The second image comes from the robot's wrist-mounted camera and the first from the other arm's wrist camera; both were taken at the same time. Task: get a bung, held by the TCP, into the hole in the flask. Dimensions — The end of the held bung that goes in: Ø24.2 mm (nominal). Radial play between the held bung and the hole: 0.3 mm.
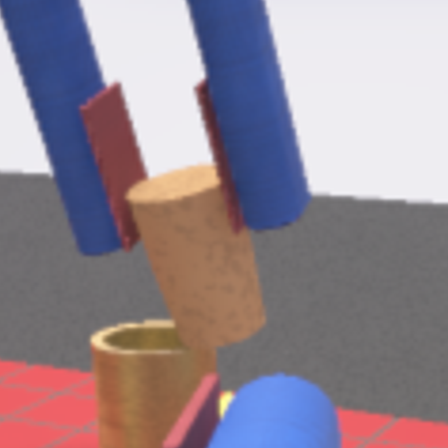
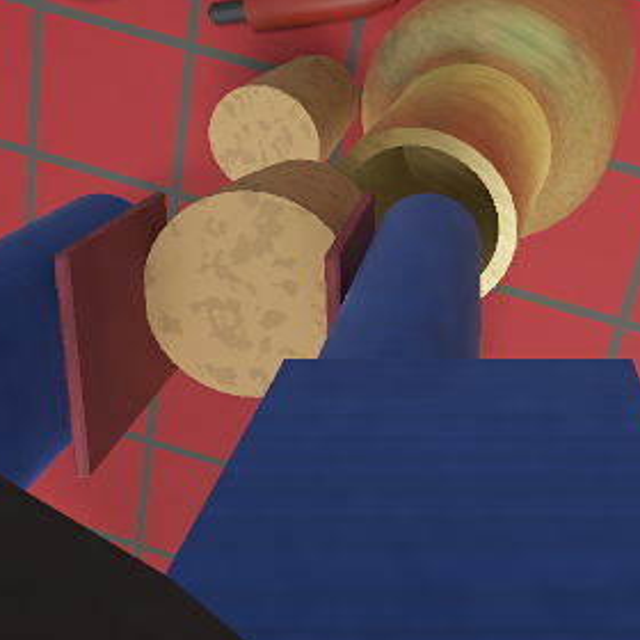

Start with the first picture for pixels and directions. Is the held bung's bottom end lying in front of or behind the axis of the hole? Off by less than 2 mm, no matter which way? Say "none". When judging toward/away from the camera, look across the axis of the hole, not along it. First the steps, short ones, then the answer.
The first picture: tip at (222, 329), hole at (153, 337)
The second picture: tip at (302, 228), hole at (418, 223)
Let g be the gap along the axis, d the offset away from the first picture's camera, and s the offset to the right in the first picture
s ≈ 17.0 mm
In the first picture it looks 1.3 mm out along the axis: 0.96 g + 0.26 d - 0.01 s = 1.3
In the second picture it looks -14.4 mm across the axis (right is positive): 0.77 d - 0.63 s = -14.4
Solving: g = 2.8 mm, d = -4.8 mm
Answer: in front
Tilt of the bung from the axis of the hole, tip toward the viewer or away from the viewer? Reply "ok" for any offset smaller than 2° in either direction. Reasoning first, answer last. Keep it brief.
If it were straight, the bung would be seen about 75° from end-on
It's seen about 69° from end-on
Its rear end leans 75 - 69 = 6° toward the viewer, so its tip points away from the viewer
Answer: away
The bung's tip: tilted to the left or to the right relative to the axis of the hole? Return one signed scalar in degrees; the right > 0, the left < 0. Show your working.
Tip at (222, 329)
30 mm back along its center line: (189, 213)
If it were straight, that would be at (218, 206)
The difference has a component of 28.9 px to the left
At about 4.29 px/mm, that's 28.9 / 4.29 = 6.7 mm
Its rear end leans asin(6.7 / 30) = 13° that way, so its tip points to the right
Answer: 13
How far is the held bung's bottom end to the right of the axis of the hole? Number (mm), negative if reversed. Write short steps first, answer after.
Tip at (222, 329), hole at (153, 337)
Gap along the axis ≈ 2.8 mm
Pushed straight in, it lands at (223, 340)
Its miss has a component of 69.7 px to the right
Scale that way ≈ 4.1 px/mm
Offset = 69.7 / 4.1 = 17.0 mm
Answer: 17.0
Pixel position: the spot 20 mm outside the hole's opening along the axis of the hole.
(148, 257)
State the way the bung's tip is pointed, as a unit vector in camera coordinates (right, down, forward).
[0.21, 0.86, 0.47]
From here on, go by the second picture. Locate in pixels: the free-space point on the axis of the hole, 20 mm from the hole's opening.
(383, 277)
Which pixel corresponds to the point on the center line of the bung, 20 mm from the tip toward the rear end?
(277, 260)
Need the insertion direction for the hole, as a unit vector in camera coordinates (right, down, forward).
[0.18, -0.41, 0.90]
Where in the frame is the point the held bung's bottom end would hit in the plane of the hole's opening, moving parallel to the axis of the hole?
(308, 221)
